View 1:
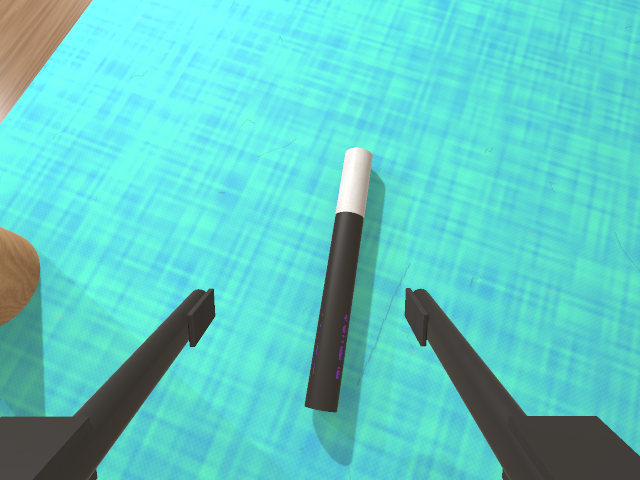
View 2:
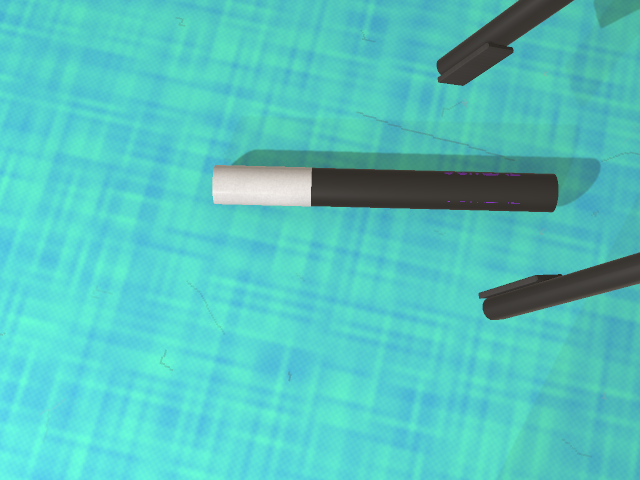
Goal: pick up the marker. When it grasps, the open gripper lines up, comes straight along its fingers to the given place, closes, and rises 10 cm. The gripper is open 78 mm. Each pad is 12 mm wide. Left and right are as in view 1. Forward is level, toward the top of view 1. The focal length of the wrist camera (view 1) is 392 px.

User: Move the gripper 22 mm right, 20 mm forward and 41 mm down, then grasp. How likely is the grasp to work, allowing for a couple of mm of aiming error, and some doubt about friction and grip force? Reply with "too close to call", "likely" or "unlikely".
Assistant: likely

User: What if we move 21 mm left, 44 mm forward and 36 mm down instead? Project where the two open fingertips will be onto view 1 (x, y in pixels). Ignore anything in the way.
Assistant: (201, 231) and (347, 230)

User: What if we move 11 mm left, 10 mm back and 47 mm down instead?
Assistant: (215, 335) and (366, 335)
